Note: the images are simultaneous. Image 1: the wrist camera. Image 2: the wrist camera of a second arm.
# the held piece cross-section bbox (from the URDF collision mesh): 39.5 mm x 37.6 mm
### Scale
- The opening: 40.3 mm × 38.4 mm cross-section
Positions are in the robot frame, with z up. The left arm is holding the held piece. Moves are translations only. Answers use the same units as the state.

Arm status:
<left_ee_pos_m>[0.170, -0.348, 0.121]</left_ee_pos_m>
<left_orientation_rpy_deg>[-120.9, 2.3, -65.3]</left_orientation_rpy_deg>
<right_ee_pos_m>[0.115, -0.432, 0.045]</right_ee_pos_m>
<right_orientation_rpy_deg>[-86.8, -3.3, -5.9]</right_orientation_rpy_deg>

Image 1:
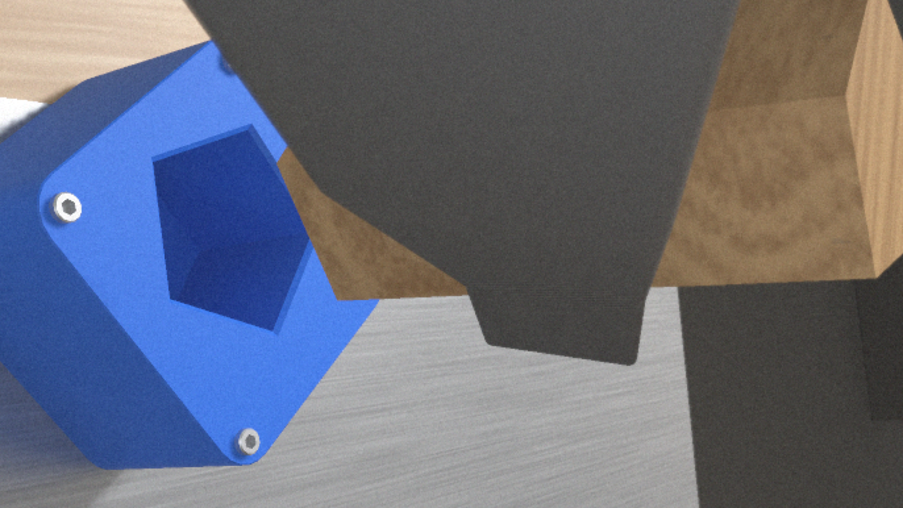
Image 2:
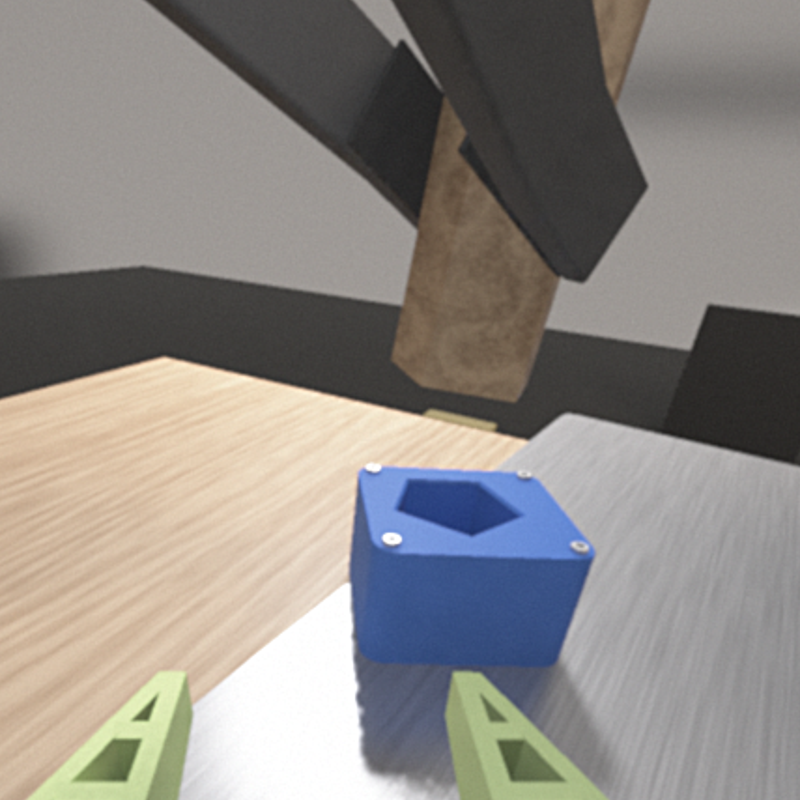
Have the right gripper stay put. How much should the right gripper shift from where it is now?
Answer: [0.000, 0.000, 0.000]
